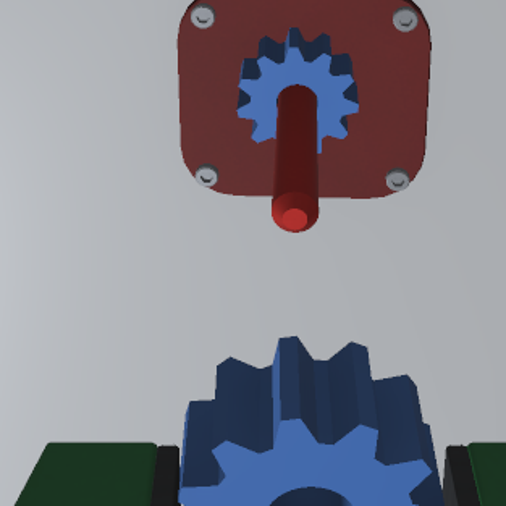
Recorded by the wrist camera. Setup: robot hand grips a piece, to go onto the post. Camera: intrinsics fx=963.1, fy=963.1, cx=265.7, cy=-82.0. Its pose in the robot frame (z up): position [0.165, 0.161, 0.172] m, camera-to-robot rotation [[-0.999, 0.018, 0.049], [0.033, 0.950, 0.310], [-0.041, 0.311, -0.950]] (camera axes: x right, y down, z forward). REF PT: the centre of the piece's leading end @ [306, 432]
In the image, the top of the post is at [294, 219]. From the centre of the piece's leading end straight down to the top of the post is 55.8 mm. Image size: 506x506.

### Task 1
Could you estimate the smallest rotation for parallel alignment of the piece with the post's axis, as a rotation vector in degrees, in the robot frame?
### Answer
[2, 2, 0]
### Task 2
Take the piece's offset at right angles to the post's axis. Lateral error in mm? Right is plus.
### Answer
1.7 mm
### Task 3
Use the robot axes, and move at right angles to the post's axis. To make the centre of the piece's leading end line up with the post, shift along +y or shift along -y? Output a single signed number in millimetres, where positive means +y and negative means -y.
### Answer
15.7
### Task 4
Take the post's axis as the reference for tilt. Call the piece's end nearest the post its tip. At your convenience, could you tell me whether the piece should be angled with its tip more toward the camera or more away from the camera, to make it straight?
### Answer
Away
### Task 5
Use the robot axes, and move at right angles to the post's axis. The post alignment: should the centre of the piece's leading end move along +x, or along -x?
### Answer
+x
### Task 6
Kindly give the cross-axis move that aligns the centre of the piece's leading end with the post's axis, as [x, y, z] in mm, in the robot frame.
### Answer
[2.2, 15.7, 0.0]
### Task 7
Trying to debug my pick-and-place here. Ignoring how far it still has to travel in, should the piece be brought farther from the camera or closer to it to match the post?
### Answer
Farther
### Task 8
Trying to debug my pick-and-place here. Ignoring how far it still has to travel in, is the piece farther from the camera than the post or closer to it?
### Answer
Closer
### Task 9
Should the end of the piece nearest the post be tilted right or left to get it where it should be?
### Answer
right
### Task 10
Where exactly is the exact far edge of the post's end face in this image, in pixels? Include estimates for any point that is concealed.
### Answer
[294, 229]
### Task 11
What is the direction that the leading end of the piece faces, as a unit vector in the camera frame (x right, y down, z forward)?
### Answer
[0.00, -0.34, 0.94]
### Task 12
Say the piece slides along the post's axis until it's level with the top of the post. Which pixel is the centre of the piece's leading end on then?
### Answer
[306, 130]
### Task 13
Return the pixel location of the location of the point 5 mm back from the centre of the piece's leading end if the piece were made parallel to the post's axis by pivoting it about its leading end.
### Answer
[306, 477]
